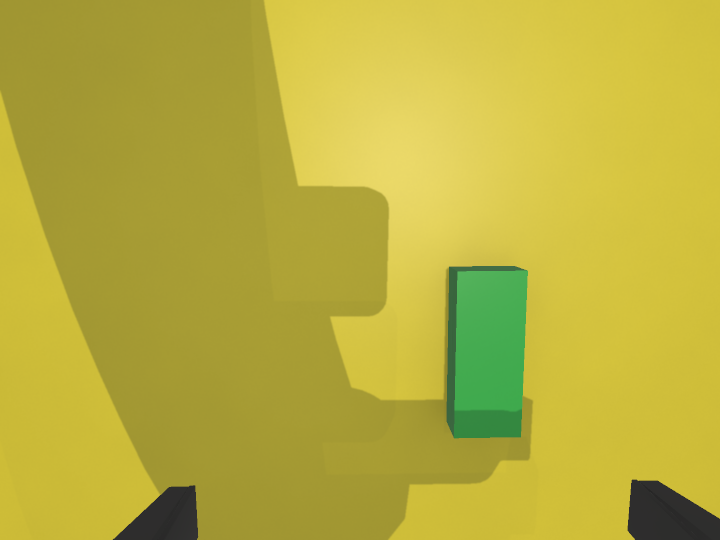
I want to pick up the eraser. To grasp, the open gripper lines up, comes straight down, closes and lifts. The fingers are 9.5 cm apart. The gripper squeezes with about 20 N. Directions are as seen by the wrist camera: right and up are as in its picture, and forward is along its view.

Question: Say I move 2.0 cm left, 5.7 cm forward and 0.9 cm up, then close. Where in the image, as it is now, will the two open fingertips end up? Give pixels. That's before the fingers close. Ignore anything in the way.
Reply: (197, 395) and (472, 393)

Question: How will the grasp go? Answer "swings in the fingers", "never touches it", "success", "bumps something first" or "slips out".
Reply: bumps something first

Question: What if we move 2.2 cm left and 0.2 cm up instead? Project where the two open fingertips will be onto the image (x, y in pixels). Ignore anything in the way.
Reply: (96, 500) and (529, 494)

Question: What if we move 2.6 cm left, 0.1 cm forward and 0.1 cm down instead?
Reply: (82, 512) and (510, 506)

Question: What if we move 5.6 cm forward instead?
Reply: (256, 423) and (531, 420)

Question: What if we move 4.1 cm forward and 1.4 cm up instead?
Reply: (245, 393) and (550, 390)

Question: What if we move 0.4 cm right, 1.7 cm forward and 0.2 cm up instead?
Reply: (237, 468) and (605, 463)
